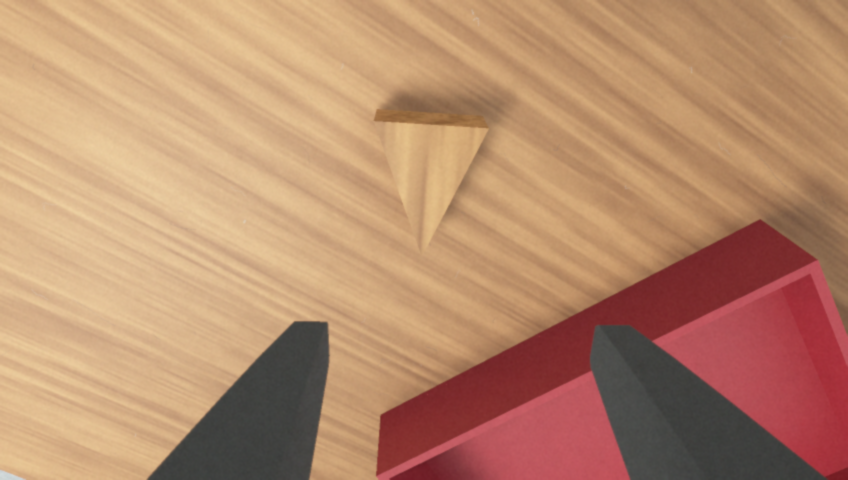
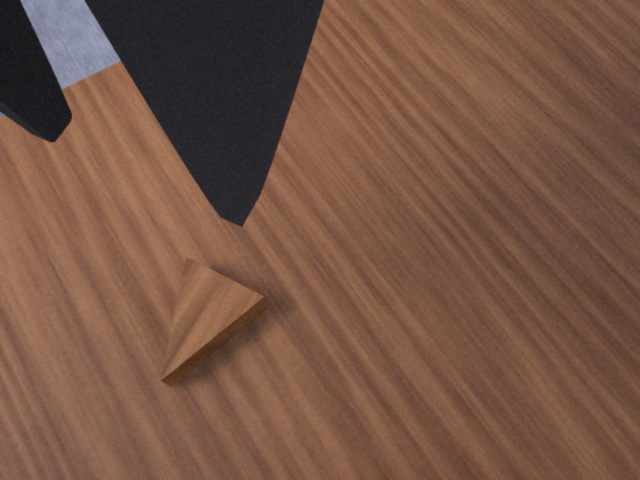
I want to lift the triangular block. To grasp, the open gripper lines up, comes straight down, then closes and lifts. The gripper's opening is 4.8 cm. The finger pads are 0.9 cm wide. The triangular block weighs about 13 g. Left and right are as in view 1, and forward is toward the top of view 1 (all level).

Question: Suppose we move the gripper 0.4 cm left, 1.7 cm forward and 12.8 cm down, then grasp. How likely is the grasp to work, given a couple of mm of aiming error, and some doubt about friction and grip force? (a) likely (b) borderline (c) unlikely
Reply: b
